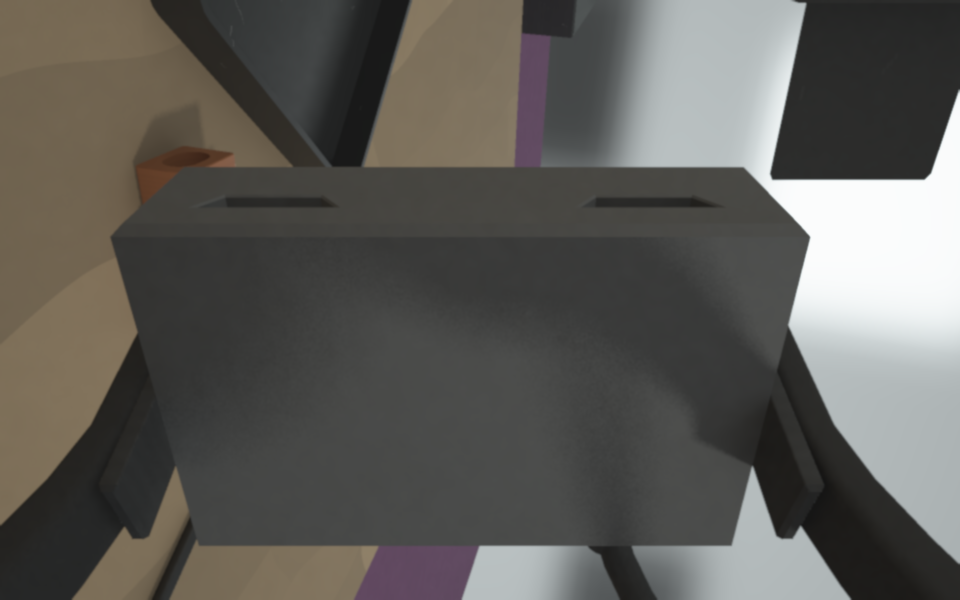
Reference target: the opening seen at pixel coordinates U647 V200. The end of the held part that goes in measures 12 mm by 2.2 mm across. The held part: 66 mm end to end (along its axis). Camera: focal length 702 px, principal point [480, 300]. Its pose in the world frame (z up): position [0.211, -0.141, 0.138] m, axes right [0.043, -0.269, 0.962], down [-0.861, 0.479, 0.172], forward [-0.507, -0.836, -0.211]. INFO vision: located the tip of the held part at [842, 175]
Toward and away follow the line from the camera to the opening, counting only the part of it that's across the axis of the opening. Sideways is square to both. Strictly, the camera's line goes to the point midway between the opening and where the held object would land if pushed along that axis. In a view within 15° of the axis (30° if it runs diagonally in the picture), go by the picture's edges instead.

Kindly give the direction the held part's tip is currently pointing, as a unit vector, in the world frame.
[-1.00, 0.00, 0.04]
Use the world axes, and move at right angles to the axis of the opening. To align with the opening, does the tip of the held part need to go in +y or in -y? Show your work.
Move right ≈ -14.9 mm, along [0.04, 0.09, 0.99]
Move away from the camera ≈ 6.3 mm, along [0.00, -1.00, 0.09]
y: -14.9 × 0.09 + 6.3 × -1.0 = -7.6 mm
Answer: -y
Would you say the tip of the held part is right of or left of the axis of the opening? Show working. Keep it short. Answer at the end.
Tip at [842, 175], opening at [647, 200]
Gap along the axis ≈ 6.6 mm
Pushed straight in, it lands at [821, 253]
Its miss has a component of 180.0 px right
Scale that way ≈ 12.07 px/mm
Offset = 180.0 / 12.07 = 14.9 mm
Answer: right
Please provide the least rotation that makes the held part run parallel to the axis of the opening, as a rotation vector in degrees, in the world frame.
[0, 0, 0]
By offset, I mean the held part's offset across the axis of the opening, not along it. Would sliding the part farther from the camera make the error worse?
No
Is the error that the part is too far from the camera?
No
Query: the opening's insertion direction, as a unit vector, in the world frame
[-1.00, 0.00, 0.04]
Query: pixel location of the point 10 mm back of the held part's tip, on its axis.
[879, 36]
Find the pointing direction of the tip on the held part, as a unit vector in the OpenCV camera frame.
[0.00, 0.87, 0.50]
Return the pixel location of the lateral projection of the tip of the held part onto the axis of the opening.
[655, 132]
